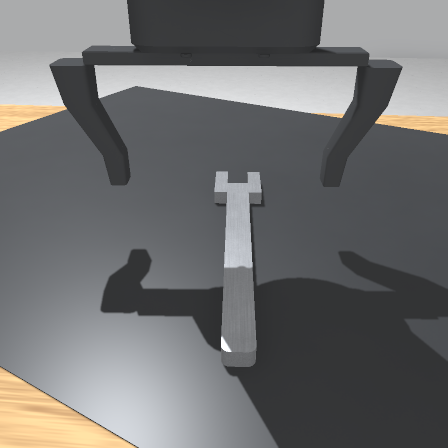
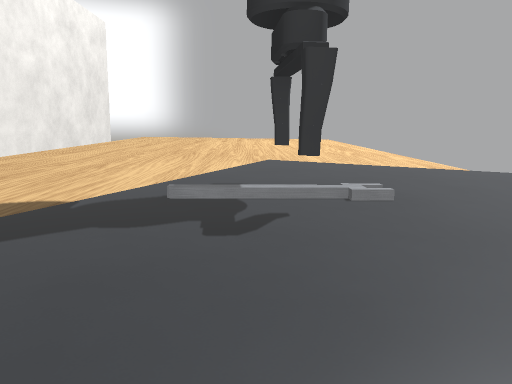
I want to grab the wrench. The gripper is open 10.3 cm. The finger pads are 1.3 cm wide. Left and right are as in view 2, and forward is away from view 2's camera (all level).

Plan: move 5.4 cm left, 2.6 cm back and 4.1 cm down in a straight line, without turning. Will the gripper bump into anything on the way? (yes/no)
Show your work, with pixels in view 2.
Path of the gripper's tip: (292, 149) to (219, 207)
Height above the table: 3.6 cm to -0.5 cm
After 6.4 cm, a finger hits the table at (220, 186).
Answer: yes
